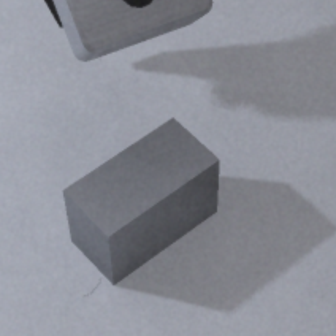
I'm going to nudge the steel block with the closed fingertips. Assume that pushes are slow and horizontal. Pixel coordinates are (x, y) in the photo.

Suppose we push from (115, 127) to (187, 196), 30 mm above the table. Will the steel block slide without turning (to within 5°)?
No.
